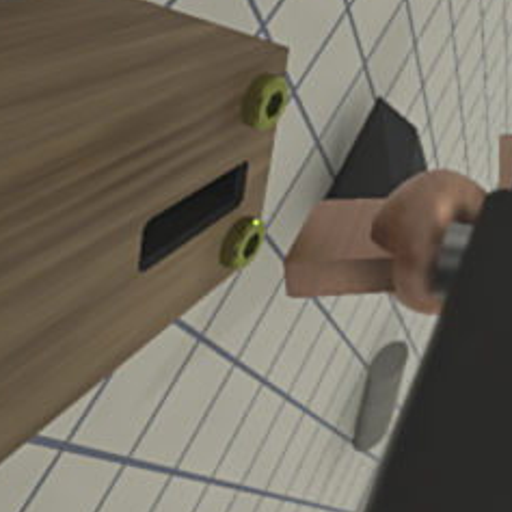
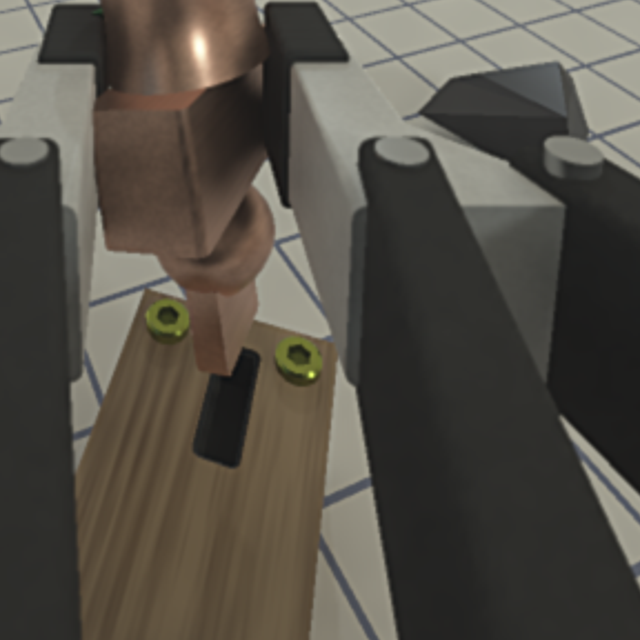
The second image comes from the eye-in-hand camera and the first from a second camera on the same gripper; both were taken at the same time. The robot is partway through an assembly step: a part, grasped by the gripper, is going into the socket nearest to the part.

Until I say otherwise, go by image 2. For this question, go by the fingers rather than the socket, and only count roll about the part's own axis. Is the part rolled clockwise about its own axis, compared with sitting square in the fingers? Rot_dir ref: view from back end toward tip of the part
Yes
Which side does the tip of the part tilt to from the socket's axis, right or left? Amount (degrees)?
Right, 11°
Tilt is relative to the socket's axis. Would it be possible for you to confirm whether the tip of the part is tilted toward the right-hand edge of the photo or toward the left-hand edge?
It is tilted toward the right-hand edge.
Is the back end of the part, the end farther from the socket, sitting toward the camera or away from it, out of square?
Away from it
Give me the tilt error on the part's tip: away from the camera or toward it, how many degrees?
Toward the camera, 19°
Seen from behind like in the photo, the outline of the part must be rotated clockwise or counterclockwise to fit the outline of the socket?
counterclockwise
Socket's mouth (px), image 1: (198, 212)
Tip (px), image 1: (302, 246)
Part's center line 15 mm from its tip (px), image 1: (437, 239)
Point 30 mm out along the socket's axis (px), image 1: (446, 292)
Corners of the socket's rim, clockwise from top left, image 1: (147, 225), (245, 165), (239, 201), (143, 267)
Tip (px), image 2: (230, 338)
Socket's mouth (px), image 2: (228, 400)
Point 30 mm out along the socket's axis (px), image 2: (235, 241)
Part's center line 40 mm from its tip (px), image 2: (187, 53)
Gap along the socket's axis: 1.3 cm
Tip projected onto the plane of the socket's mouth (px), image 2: (227, 401)
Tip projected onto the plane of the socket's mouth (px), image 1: (197, 212)
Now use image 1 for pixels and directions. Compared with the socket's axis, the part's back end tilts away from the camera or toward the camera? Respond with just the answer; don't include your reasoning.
Away
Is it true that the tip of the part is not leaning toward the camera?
No
